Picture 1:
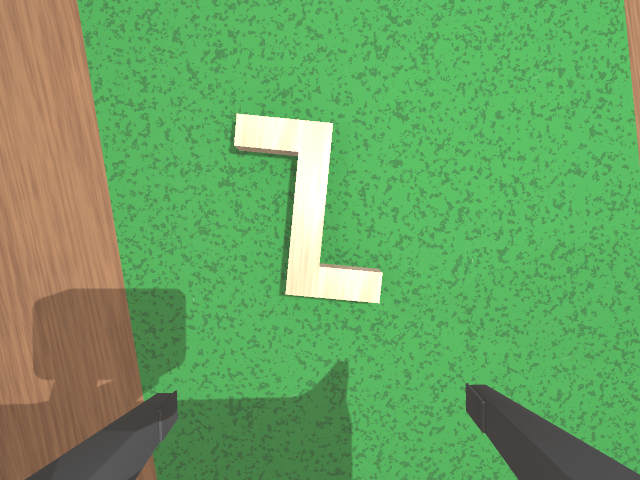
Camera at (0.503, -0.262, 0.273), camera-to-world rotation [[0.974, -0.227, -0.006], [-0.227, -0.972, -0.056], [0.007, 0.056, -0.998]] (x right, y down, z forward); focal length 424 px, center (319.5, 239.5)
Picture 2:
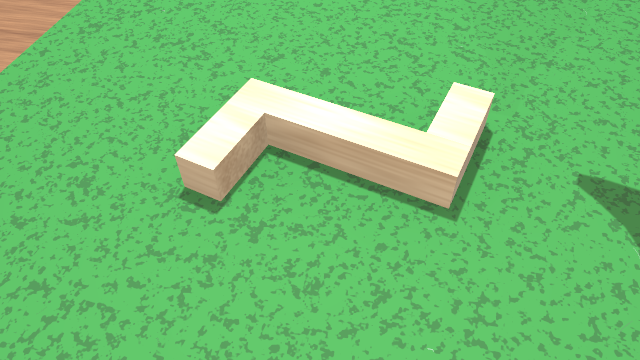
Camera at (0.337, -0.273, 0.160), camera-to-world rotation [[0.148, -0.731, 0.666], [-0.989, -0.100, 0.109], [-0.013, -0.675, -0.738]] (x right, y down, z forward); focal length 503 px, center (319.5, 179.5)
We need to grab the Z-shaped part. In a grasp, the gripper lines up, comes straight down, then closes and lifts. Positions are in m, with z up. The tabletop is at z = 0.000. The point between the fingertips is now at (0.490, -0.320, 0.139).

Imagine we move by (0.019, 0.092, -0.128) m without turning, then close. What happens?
It's held firmly, and lifts cleanly.

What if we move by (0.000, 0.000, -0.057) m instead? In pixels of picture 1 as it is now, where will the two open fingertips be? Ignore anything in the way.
(218, 349) and (421, 343)

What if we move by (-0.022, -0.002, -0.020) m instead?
(139, 398) and (391, 391)

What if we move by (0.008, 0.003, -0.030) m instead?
(221, 357) and (458, 351)

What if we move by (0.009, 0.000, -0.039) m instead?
(228, 357) and (452, 352)

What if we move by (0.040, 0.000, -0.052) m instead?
(303, 332) and (511, 327)

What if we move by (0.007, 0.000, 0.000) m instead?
(198, 399) and (486, 392)

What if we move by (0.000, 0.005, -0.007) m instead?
(181, 381) and (454, 373)

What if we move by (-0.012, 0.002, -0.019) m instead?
(161, 385) and (414, 378)
